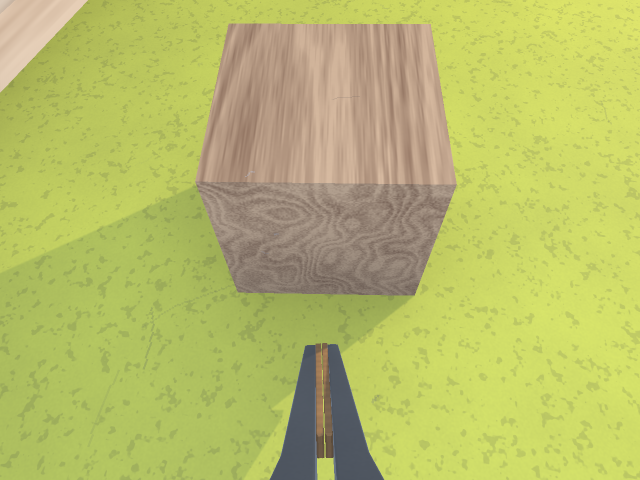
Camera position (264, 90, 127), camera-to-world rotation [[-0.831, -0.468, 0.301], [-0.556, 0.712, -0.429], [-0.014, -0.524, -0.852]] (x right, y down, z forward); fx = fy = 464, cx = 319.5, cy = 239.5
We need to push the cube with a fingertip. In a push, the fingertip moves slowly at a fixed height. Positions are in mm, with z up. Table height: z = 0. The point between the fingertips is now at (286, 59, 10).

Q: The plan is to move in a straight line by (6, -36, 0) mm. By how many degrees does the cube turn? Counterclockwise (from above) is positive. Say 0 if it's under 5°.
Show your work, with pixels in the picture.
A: The push goes from (321, 351) to (371, 241).
In the picture, it goes mostly up.
The center of mass is at (327, 168). Projected to the push's height, it's at (327, 202).
The push's line passes right of the center of mass.
Pushing up, right of the center of mass, turns it counterclockwise.
Answer: 16

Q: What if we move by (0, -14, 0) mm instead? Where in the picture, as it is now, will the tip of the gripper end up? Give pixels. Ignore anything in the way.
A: (350, 308)
